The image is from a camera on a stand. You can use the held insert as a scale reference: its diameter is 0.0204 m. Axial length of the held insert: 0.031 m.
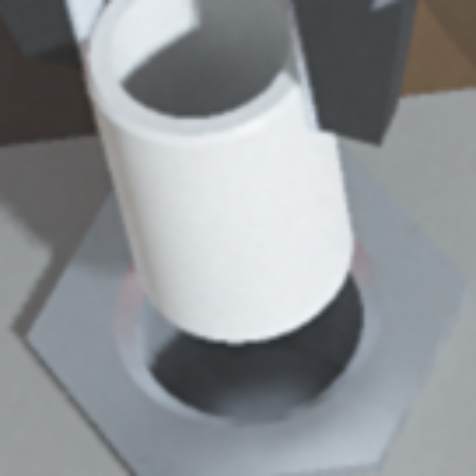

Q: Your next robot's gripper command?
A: Move the held insert 1 mm to the left. Then guide it straight in.

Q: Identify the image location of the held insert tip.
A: [244, 249]

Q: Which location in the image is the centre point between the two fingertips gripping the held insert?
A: [210, 87]

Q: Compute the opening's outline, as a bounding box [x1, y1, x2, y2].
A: [134, 216, 362, 408]

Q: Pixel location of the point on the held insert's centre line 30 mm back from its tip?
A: [201, 52]

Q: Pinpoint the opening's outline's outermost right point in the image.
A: [360, 287]

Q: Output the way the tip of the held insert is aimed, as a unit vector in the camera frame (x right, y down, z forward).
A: [0.07, 0.46, 0.88]

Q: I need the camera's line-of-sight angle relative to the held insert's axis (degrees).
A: 35 degrees

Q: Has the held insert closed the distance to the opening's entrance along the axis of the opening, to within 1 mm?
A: no

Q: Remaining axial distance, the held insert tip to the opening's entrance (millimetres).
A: 11 mm

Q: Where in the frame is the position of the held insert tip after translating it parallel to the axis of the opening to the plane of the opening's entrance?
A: [257, 312]
